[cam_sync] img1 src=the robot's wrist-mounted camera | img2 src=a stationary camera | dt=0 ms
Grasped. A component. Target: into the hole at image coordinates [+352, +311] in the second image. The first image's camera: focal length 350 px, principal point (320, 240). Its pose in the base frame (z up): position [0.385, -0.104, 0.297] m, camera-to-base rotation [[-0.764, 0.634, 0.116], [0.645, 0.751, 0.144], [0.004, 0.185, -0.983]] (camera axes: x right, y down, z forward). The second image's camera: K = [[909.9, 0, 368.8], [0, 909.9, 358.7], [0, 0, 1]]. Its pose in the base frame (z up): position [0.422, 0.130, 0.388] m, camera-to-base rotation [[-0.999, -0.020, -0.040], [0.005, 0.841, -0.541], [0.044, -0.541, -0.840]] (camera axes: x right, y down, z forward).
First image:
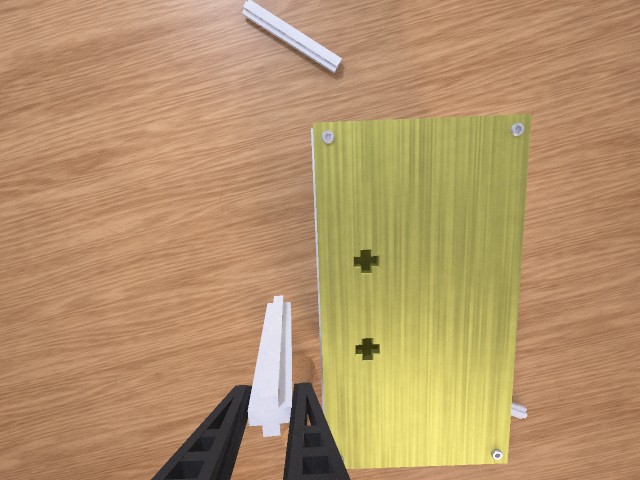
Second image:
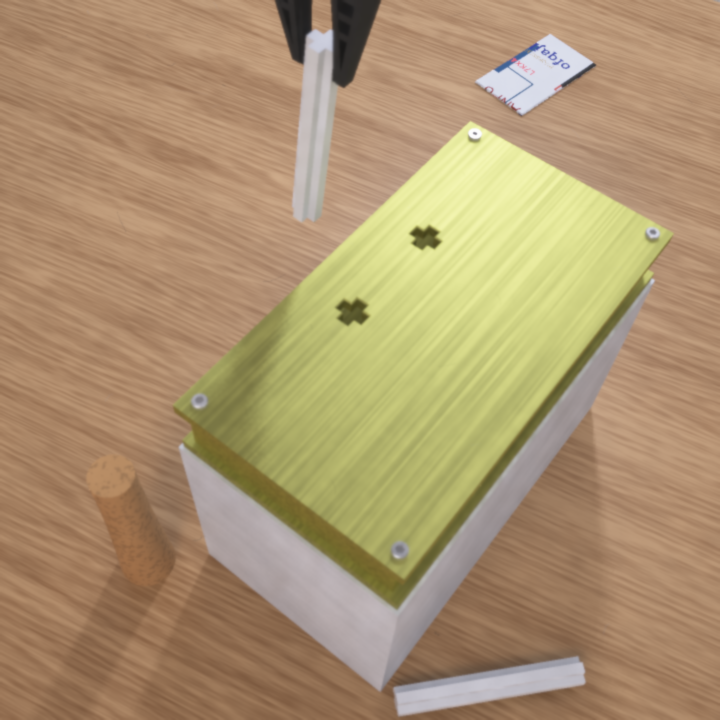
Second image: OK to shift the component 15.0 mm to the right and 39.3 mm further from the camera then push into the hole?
No. That move goes the wrong way. Tilt the component's tail end 5° to the left, pivoting on its tip. Shift the component 15.0 mm to the right and 39.3 mm nearer to the camera. Then guide it straight in.
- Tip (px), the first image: (279, 306)
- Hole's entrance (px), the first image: (367, 349)
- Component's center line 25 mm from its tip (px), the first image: (277, 331)
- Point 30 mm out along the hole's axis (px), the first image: (379, 393)
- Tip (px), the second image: (306, 211)
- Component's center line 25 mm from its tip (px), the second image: (312, 158)
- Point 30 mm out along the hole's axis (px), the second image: (355, 249)
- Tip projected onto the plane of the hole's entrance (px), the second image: (306, 214)
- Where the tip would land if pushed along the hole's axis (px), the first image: (279, 305)
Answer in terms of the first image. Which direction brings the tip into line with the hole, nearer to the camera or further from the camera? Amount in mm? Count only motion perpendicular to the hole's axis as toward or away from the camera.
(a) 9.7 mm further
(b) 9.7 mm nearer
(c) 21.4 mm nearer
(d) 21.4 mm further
d
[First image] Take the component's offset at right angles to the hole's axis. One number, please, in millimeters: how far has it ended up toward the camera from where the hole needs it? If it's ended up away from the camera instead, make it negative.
+21.4 mm
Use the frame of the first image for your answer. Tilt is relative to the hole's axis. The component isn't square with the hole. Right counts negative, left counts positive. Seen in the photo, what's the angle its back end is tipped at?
-5°
